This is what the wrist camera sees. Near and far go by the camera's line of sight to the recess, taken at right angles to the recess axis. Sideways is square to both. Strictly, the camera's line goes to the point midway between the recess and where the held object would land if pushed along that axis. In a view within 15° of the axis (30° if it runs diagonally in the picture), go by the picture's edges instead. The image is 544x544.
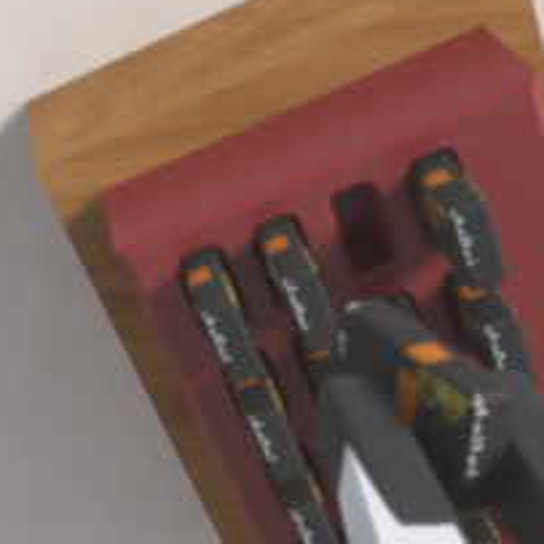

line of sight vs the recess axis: 33°
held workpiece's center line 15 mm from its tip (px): (427, 410)

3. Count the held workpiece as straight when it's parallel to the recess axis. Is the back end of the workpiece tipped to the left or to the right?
right

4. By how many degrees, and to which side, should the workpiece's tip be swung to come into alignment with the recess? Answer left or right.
16 degrees, right
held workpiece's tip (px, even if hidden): (354, 353)
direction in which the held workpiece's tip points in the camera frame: [-0.27, -0.42, 0.87]
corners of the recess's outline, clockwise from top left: (329, 200), (369, 184), (396, 263), (357, 278)

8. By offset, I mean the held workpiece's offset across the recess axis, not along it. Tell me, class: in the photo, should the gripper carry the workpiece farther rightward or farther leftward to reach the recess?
It should carry it farther rightward.

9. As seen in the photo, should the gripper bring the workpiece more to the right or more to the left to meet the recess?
It should bring it more to the right.

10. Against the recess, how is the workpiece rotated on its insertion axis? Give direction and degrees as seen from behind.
Clockwise 24°

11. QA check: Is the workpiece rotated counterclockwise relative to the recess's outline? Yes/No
No
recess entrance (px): (363, 232)
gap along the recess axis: 45.9 mm
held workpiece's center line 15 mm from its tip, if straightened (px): (392, 425)

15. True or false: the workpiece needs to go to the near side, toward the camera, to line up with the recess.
False

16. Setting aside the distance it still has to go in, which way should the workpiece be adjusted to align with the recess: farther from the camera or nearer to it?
Farther
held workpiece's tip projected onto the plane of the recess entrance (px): (269, 192)
